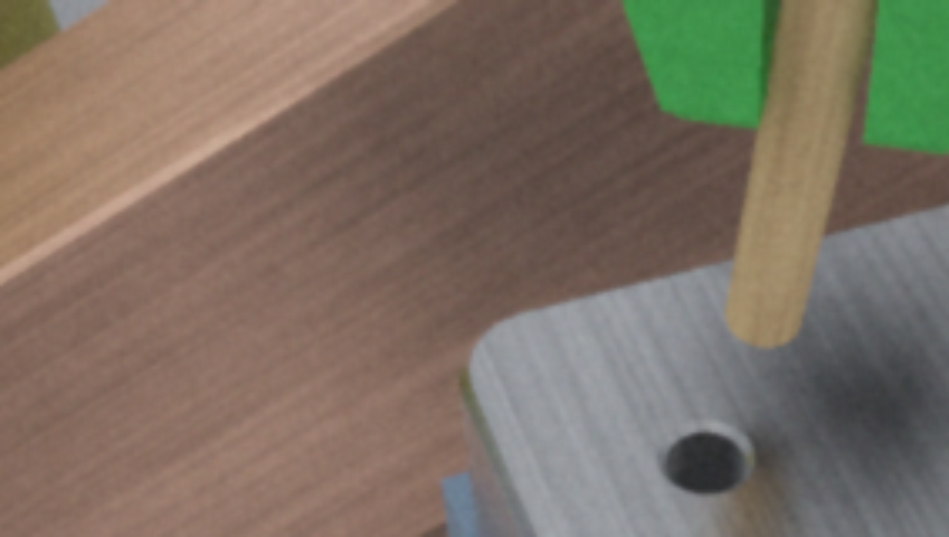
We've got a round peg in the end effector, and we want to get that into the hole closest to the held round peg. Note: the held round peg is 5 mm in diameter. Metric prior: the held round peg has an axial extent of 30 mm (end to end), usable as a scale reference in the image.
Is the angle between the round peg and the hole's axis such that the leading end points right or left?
Left

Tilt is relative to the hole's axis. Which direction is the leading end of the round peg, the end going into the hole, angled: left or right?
left

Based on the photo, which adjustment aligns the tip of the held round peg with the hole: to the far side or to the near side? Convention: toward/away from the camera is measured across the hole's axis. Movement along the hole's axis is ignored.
Near side

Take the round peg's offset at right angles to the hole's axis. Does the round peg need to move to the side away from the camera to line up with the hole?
No

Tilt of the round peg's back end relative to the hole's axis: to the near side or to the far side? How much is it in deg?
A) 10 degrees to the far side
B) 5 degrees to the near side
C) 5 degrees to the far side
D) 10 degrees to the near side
B
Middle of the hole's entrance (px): (706, 457)
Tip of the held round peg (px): (762, 320)
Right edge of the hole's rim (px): (746, 461)
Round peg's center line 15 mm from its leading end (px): (800, 143)
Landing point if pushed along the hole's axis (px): (754, 389)
